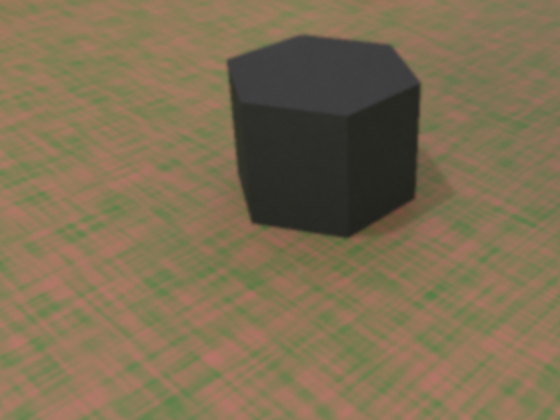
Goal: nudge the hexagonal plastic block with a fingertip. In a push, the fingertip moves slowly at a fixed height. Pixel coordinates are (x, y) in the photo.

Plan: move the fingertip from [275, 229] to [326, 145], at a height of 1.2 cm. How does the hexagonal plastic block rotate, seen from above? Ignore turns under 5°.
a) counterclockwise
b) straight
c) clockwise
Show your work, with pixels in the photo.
In the photo, it goes mostly up.
The center of mass is at [323, 130]. Projected to the push's height, it's at [323, 148].
The push's line passes through the center of mass.
Pushing up, through the center of mass, slides it with almost no turn.
Answer: b
